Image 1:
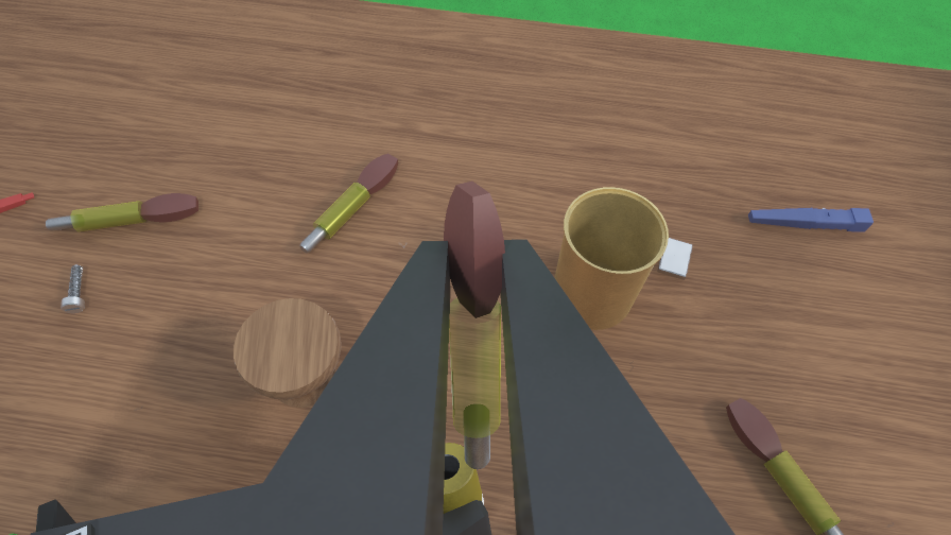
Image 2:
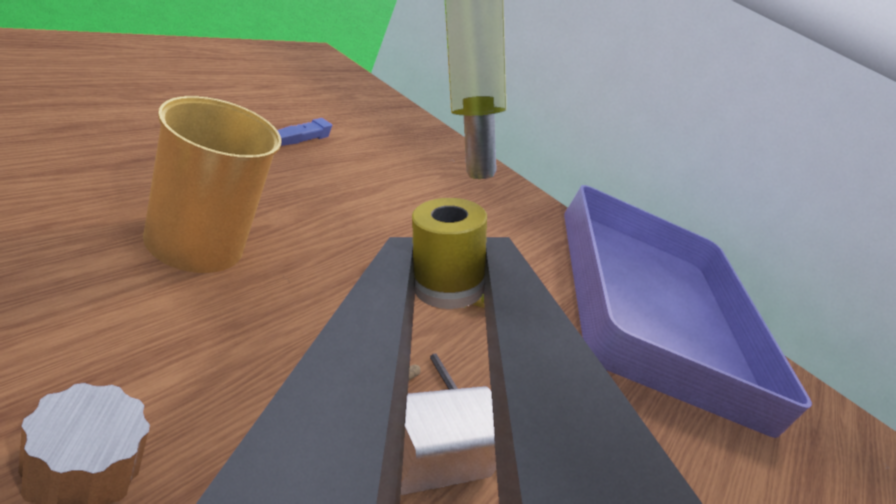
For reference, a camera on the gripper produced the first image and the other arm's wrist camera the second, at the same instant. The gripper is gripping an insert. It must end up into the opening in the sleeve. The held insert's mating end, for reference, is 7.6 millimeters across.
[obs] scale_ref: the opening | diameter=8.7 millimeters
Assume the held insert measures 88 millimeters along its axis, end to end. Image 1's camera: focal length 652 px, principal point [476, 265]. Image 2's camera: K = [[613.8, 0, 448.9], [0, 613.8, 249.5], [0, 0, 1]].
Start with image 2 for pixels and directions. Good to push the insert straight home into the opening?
Not yet. Swing the insert's rear end 4° to the right and 10° toward the viewer, pivoting on its tip. Shift the insert 7.8 mm to the left and 8.6 mm toward the viewer. Then push it straight in.
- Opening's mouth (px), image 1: [444, 466]
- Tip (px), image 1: [477, 461]
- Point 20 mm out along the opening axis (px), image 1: [433, 426]
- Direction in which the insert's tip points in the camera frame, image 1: [0.01, 0.86, 0.50]
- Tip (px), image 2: [481, 176]
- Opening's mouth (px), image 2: [449, 213]
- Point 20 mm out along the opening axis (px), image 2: [449, 136]
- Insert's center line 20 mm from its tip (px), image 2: [478, 95]
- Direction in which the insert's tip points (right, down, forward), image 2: [0.06, 0.93, 0.37]
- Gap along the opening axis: 6.4 mm
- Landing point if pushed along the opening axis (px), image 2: [480, 198]
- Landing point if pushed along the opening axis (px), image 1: [480, 474]
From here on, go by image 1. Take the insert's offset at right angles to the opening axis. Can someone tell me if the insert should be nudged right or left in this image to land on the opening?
It should be nudged left.
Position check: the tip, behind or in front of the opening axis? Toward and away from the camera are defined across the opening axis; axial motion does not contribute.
In front
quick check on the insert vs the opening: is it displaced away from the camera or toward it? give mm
toward the camera, 6.1 mm
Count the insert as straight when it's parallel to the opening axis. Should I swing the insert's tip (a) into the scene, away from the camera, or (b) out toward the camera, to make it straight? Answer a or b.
a
